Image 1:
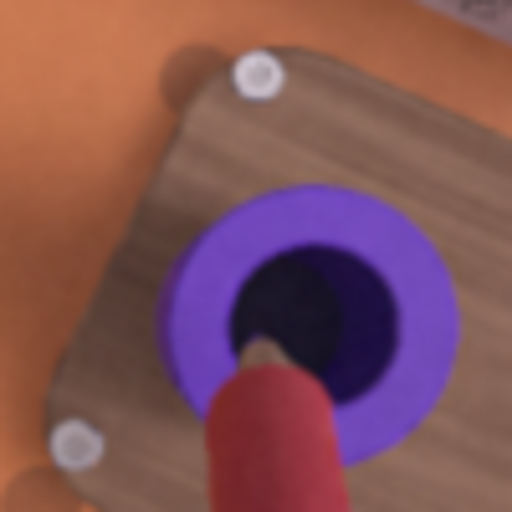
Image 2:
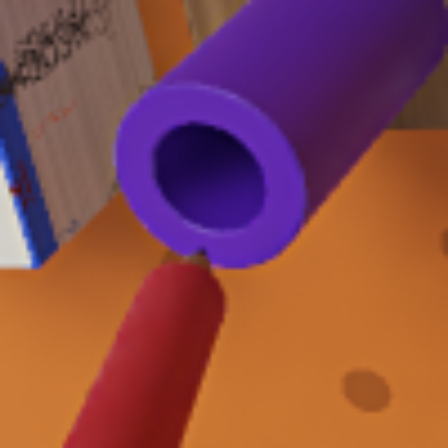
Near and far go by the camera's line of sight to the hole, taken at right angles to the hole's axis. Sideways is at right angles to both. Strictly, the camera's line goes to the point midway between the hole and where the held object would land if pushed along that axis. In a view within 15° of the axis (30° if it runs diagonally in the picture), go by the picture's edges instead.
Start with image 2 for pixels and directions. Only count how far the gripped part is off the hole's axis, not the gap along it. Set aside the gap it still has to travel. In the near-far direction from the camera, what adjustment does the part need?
Move it nearer the camera.

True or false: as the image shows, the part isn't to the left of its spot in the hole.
True

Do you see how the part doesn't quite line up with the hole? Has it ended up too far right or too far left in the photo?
It's ended up too far right.

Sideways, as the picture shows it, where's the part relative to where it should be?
Too far right

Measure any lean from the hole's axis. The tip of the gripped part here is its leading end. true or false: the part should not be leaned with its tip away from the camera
true

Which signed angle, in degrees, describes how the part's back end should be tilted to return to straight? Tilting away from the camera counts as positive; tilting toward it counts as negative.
+21°

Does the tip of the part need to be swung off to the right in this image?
Yes.

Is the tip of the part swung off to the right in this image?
No.
